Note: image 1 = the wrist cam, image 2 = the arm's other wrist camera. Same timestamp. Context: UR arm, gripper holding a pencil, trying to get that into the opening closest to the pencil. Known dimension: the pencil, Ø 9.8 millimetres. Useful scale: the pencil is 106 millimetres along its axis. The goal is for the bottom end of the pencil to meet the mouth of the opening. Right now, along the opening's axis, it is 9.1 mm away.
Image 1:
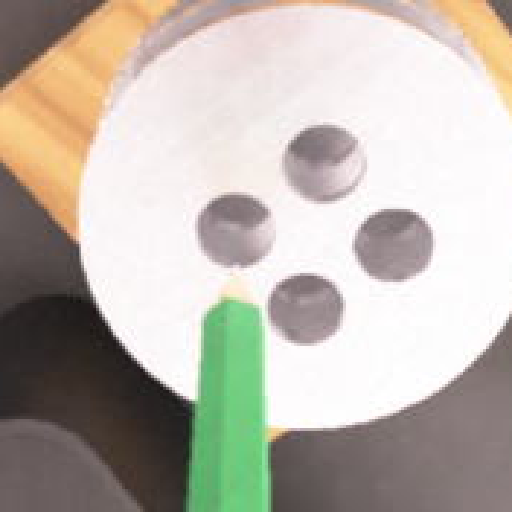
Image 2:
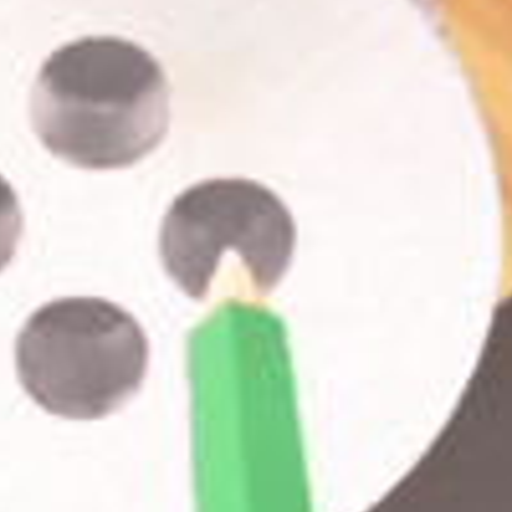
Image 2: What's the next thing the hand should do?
Shift the pencil 2 mm farther from the camera. Then push it straight in.
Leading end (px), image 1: (235, 267)
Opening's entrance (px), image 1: (235, 231)
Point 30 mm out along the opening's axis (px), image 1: (233, 309)
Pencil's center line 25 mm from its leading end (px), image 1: (233, 338)
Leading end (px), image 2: (230, 254)
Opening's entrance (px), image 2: (227, 242)
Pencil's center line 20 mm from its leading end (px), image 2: (238, 346)
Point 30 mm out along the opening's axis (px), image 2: (239, 378)
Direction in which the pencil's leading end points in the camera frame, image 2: [-0.01, -0.32, 0.95]
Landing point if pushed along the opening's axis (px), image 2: (226, 217)
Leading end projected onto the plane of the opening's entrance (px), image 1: (236, 245)
